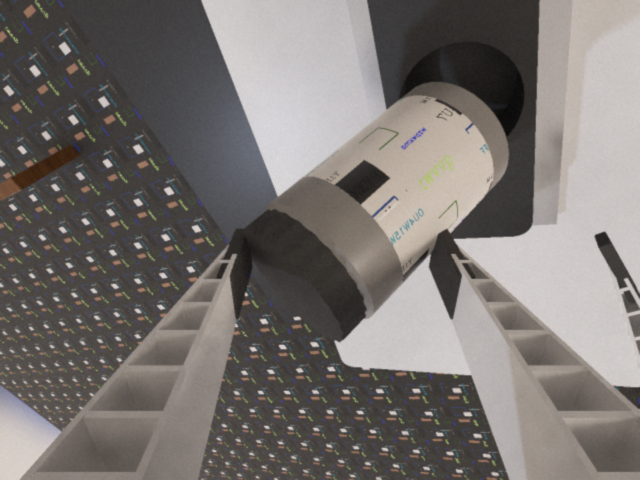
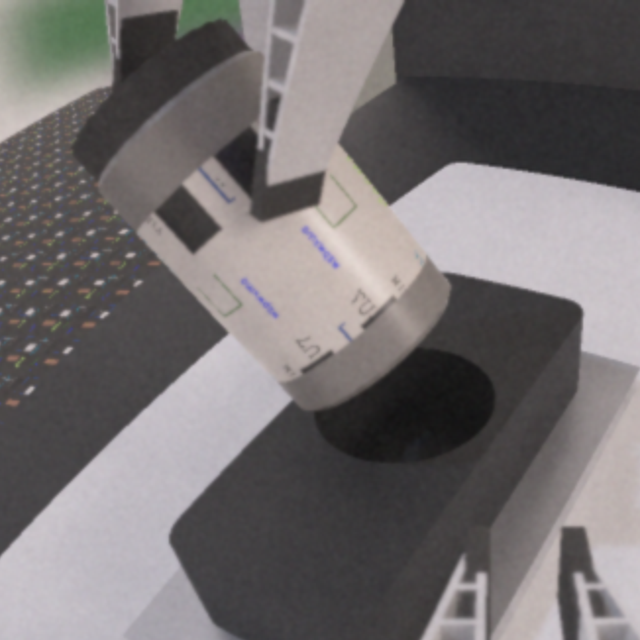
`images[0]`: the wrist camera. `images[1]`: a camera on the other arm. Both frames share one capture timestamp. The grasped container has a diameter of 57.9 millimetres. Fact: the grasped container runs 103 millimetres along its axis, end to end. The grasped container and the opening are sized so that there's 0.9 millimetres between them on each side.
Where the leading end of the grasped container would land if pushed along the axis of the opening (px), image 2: [385, 408]
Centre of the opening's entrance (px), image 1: [458, 105]
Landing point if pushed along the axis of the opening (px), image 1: [452, 119]
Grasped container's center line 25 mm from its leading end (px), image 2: [322, 284]
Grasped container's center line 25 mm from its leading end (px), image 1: [418, 169]
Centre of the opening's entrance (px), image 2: [404, 400]
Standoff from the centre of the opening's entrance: 24.7 mm
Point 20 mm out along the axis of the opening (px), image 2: [398, 350]
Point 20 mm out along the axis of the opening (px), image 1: [457, 120]
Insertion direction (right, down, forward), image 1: [0.27, -0.59, 0.76]

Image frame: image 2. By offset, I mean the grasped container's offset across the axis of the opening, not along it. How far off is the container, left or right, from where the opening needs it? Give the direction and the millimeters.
6.5 mm left

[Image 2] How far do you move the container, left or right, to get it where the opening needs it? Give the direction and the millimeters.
6.5 mm right
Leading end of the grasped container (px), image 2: [375, 346]

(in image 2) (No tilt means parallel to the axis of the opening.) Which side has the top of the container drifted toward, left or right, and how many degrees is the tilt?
Left, 31°

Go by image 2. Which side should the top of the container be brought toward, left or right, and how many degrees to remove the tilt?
Right, 31°
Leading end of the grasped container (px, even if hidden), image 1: [450, 138]

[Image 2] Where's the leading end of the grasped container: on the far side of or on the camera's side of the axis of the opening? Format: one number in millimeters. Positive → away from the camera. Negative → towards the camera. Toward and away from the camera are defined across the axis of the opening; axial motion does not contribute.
-3.1

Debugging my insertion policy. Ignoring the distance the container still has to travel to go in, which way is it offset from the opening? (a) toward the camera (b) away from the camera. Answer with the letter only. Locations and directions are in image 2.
a

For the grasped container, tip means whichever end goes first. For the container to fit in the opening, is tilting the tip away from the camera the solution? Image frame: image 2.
Yes

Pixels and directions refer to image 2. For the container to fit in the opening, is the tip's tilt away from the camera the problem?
No

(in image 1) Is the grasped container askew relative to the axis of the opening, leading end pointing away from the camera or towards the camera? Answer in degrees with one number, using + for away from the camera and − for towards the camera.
-13

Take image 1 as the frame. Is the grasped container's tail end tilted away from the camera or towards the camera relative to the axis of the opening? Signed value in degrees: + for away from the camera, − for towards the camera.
13

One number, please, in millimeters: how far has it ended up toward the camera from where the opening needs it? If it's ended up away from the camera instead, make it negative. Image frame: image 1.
-6.7 mm

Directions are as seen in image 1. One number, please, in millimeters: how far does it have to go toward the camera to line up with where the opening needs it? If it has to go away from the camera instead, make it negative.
+6.7 mm

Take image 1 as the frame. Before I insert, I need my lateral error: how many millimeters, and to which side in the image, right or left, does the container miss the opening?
2.6 mm, left

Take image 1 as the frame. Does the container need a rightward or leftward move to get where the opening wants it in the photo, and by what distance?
Rightward, 2.6 mm
